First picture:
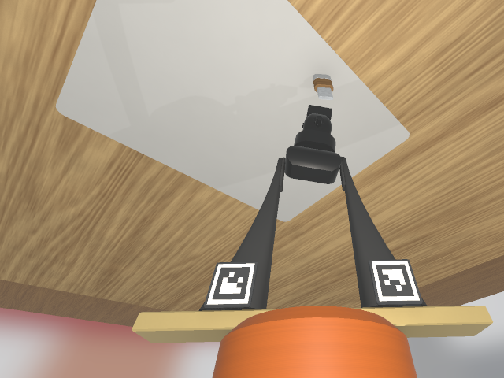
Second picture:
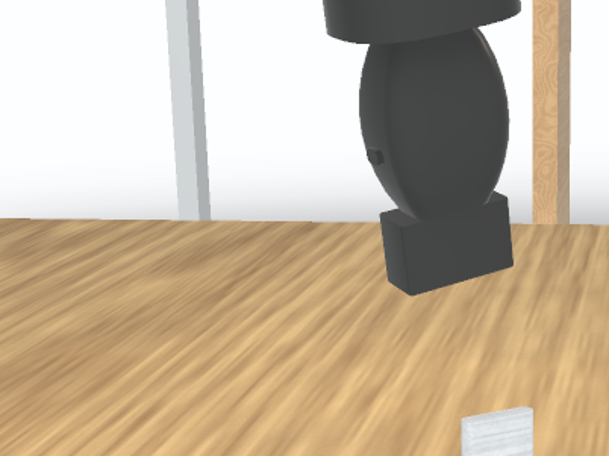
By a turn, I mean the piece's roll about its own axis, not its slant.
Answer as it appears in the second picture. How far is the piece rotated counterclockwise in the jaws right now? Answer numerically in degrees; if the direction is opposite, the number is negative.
-8
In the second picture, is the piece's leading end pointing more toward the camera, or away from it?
away
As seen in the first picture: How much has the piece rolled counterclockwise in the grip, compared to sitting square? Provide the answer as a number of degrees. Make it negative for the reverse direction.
-8
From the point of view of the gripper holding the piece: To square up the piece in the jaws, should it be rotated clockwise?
no
